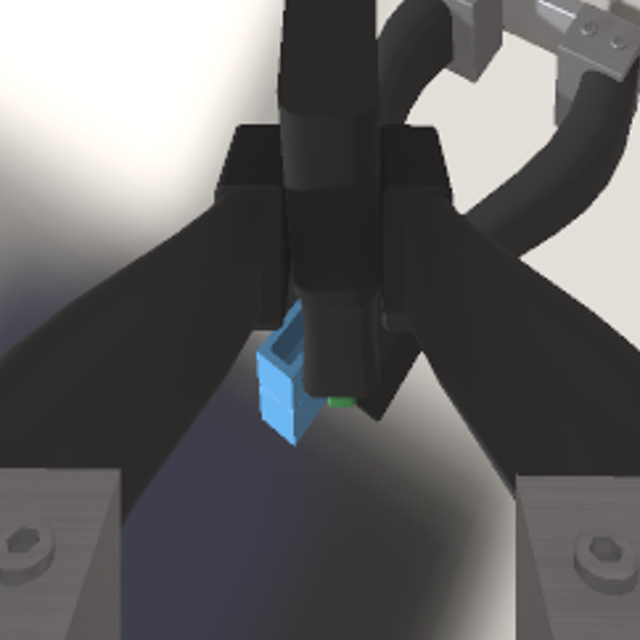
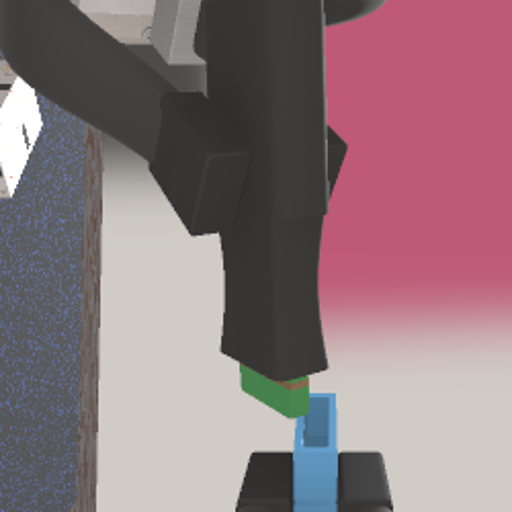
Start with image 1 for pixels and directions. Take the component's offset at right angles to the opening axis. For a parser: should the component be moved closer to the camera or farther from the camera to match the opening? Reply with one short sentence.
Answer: It should be moved farther from the camera.
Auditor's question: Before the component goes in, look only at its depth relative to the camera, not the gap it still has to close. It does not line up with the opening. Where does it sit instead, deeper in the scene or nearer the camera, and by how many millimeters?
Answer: Nearer the camera, 8.5 mm
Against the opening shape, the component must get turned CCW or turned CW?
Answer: CW
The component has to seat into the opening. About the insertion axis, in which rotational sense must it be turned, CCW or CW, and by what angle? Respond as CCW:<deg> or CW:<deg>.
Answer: CW:36.0
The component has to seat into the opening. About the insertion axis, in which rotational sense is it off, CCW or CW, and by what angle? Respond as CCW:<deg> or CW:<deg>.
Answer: CCW:36.0
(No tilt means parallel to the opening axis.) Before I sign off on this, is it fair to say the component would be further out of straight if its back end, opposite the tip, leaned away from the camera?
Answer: No
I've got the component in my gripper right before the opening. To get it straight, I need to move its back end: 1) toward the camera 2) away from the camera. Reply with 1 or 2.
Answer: 2
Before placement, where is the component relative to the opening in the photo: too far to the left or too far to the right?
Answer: It's too far to the right.
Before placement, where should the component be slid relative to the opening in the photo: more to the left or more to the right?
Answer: It should be slid more to the left.
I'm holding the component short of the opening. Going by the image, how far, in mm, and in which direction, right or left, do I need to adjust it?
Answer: 5.3 mm, left
